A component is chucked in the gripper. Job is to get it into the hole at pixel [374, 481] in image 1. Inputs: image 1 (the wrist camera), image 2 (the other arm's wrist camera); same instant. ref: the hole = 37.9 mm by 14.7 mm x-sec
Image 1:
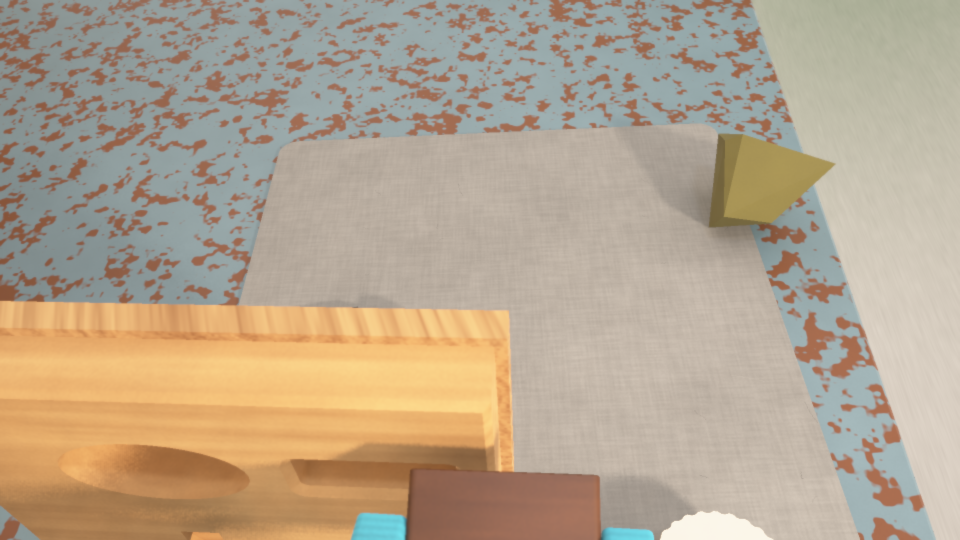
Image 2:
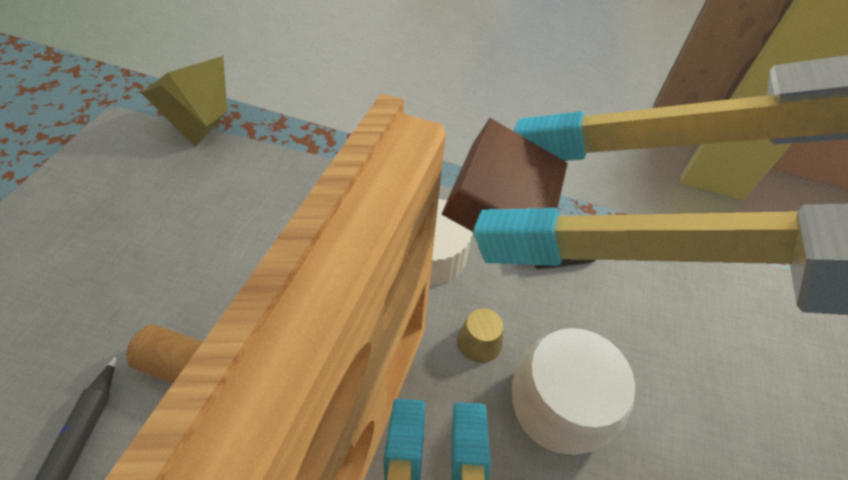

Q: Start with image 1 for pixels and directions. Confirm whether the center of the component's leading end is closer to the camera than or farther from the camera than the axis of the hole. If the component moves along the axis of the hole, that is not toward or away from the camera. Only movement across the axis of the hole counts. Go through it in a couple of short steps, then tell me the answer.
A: Image 1: leading end at (504, 476), hole at (374, 481)
Image 2: leading end at (466, 164), hole at (410, 263)
Let g be the gap along the axis, d the offset away from image 1's camera, and s the offset to the right in image 1
s ≈ 27.6 mm
In image 1 it looks -4.5 mm out along the axis: 0.9 g + 0.43 d - 0.04 s = -4.5
In image 2 it looks -35.0 mm across the axis (down is positive): 0.66 d - 0.75 s = -35.0
Solving: g = 6.6 mm, d = -21.7 mm
Answer: Closer
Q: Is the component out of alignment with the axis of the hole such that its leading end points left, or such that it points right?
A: Left
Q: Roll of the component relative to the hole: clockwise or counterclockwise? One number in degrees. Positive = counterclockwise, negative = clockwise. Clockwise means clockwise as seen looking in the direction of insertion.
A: -3
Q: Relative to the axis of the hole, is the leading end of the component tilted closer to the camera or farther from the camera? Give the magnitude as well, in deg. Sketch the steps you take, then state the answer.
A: If it were straight, the component would be seen about 63° from end-on
It's seen about 82° from end-on
Its rear end leans 82 - 63 = 19° farther from the camera, so its leading end points closer to the camera
Answer: Closer, 19°
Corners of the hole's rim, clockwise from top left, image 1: (285, 462), (454, 468), (459, 498), (300, 492)
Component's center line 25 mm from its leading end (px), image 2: (534, 202)
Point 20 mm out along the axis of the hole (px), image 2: (472, 283)
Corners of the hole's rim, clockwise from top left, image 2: (432, 204), (429, 233), (386, 326), (385, 300)
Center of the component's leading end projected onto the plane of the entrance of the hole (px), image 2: (446, 158)
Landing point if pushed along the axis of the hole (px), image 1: (505, 447)
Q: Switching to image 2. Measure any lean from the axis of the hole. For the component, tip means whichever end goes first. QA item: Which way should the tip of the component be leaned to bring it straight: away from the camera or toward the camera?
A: The tip should be leaned 15° away from the camera.
